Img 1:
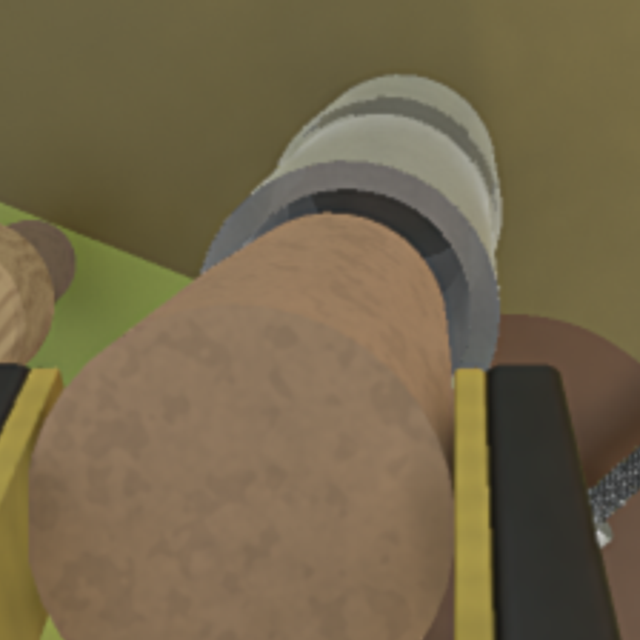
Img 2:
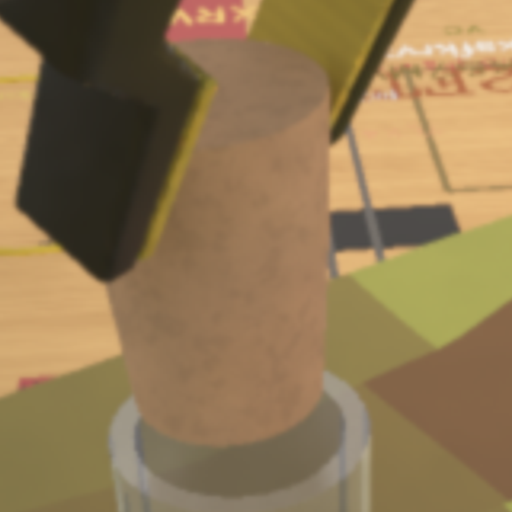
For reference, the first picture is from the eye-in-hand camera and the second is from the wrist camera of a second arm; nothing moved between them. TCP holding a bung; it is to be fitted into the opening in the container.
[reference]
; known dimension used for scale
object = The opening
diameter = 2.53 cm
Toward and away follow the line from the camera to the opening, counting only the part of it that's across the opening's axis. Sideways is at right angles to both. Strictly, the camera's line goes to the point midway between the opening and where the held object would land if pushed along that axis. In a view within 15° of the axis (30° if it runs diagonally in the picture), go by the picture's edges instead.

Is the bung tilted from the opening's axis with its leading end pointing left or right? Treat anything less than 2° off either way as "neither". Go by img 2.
neither

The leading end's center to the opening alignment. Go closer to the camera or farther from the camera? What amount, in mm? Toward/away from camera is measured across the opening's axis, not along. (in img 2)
0.2 mm farther

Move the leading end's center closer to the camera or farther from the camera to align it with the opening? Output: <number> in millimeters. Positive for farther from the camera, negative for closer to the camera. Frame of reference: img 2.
0.2

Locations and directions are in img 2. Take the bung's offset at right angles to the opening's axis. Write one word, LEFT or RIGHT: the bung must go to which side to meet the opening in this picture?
RIGHT

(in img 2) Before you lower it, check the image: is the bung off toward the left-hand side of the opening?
Yes
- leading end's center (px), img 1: (332, 327)
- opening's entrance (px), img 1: (347, 311)
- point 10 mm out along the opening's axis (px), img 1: (335, 345)
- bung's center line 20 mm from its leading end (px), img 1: (291, 410)
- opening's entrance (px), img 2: (239, 428)
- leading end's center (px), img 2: (229, 386)
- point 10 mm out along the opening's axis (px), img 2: (234, 359)
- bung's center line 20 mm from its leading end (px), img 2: (213, 236)
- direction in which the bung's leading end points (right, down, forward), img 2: [0.04, 0.79, 0.61]
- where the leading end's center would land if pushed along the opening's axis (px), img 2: (232, 430)
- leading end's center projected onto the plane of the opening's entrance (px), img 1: (340, 306)
